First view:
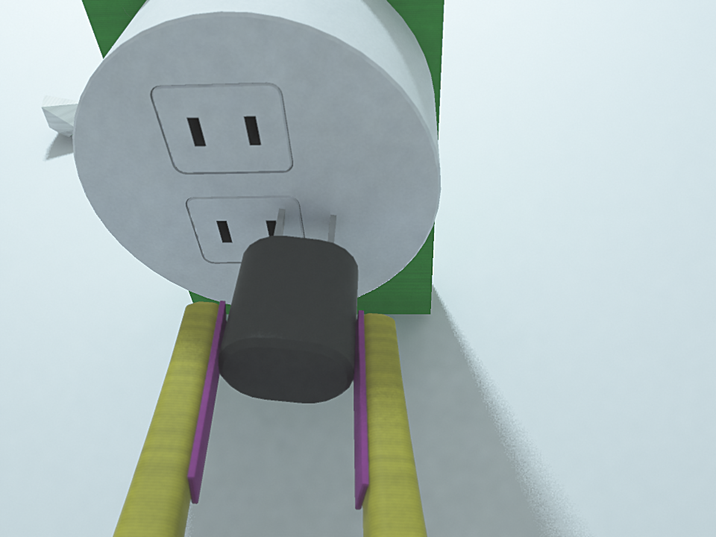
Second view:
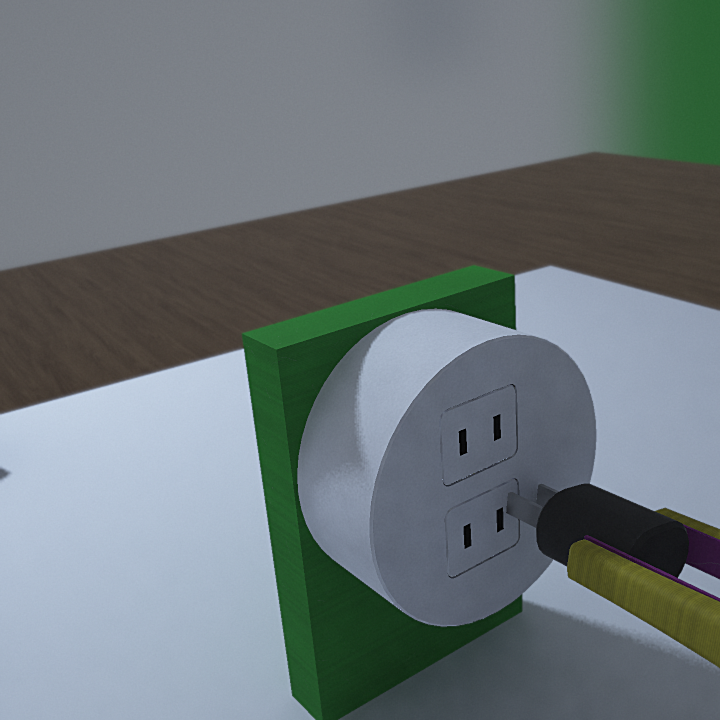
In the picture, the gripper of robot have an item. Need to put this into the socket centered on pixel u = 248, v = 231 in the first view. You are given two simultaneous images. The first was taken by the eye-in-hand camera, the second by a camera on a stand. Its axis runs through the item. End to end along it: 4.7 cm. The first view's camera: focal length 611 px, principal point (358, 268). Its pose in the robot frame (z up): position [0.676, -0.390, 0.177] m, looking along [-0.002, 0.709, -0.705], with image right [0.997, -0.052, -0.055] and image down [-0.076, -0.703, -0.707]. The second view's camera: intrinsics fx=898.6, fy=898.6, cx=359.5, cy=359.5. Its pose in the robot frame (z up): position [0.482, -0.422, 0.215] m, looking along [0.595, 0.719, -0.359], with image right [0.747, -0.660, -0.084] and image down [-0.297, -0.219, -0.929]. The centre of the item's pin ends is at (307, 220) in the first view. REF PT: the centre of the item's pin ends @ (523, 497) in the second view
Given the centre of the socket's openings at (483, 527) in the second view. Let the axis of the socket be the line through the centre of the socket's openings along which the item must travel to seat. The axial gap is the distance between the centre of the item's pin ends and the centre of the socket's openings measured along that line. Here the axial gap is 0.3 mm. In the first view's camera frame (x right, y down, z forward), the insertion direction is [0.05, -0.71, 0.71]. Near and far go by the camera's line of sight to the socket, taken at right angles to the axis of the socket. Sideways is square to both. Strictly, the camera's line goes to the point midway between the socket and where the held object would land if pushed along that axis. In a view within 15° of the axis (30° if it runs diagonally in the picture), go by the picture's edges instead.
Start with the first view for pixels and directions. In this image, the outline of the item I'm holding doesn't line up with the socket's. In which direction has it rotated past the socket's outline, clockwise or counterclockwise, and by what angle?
Clockwise, 10°.
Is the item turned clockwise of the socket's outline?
Yes.
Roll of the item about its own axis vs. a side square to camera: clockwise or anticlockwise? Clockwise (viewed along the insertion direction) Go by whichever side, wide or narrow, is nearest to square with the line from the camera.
Anticlockwise
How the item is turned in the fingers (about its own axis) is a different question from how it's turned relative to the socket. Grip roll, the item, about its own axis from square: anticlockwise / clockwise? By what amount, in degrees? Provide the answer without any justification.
0°
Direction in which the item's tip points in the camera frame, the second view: [-0.59, -0.23, 0.77]
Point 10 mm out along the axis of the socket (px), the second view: (508, 541)
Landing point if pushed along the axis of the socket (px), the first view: (307, 219)
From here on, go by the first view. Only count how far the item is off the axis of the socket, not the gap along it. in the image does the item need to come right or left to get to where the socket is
left
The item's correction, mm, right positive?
-13.8 mm
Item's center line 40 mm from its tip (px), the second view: (636, 551)
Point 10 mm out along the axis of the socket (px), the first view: (241, 258)
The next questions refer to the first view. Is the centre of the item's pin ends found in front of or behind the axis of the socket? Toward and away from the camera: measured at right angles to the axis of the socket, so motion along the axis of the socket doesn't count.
In front
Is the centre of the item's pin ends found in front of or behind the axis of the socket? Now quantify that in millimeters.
In front, 8.2 mm
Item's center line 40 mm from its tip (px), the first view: (289, 347)
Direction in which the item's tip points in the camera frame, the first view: [0.03, -0.70, 0.71]
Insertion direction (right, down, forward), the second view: [-0.58, -0.25, 0.77]
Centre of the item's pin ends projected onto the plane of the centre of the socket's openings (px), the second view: (522, 497)
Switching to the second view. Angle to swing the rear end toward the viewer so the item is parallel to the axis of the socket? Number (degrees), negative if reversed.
0
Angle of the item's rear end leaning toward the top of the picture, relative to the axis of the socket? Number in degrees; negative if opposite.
1
